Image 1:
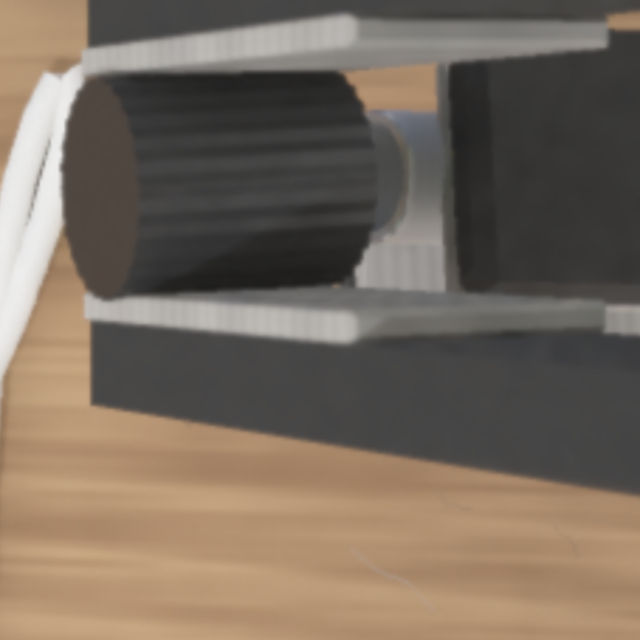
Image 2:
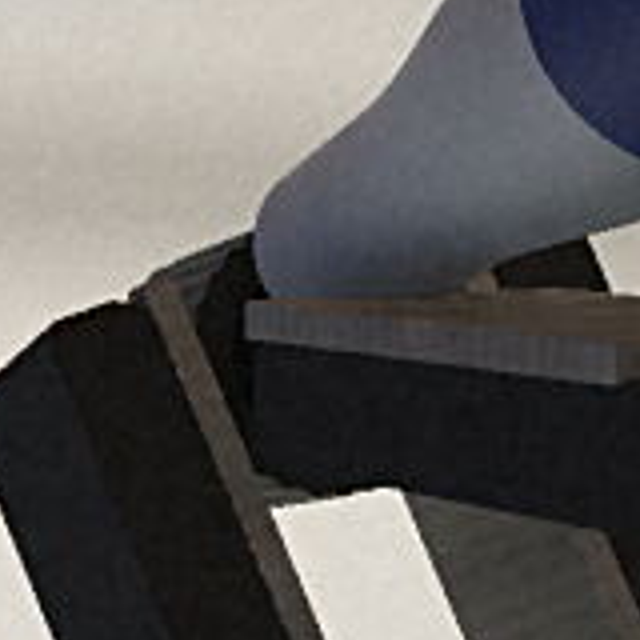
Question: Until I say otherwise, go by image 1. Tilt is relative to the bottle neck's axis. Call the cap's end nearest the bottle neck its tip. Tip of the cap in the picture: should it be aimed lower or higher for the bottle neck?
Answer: lower
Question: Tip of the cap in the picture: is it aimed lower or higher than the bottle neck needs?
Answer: higher
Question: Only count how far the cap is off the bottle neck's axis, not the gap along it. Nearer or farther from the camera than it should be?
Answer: nearer
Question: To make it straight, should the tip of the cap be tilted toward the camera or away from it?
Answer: The tip should be tilted 7° away from the camera.
